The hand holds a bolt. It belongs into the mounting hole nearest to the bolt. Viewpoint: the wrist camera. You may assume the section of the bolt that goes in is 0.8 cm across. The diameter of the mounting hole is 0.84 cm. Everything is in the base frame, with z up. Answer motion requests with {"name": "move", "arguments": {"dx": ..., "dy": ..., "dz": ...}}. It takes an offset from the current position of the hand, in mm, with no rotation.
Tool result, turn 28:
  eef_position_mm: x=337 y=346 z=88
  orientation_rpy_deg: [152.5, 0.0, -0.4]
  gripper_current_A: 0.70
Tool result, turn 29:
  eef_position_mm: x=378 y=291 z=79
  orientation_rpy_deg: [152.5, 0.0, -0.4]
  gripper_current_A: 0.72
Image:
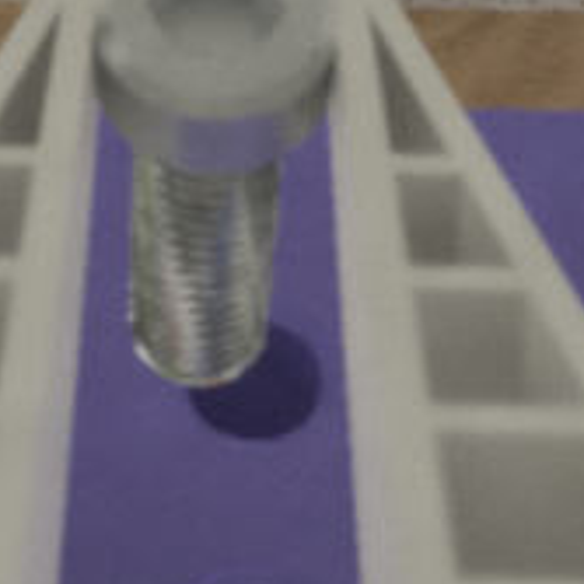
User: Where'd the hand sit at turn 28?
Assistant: x=337 y=346 z=88
